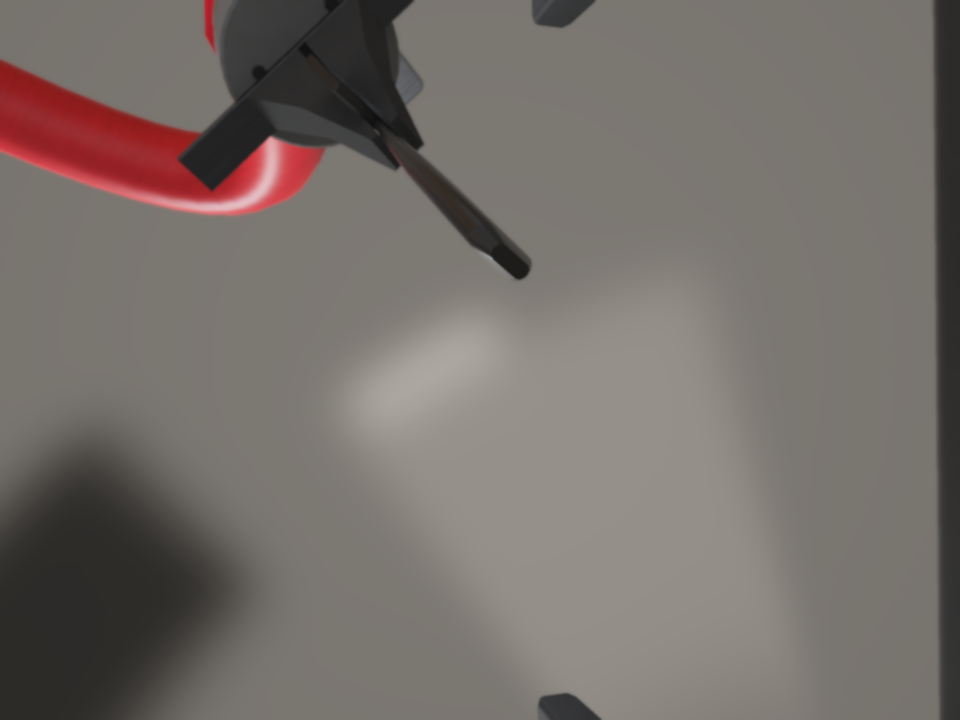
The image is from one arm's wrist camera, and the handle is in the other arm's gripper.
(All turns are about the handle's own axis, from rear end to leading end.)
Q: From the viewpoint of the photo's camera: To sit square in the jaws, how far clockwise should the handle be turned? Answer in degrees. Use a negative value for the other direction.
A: 7.3
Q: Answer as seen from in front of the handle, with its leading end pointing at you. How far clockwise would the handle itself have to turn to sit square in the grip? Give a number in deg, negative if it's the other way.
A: 7.3
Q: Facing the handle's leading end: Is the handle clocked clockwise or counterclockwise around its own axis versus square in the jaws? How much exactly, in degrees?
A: Counterclockwise, 7.3°
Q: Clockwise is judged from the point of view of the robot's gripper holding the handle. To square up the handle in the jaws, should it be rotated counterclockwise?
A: Yes
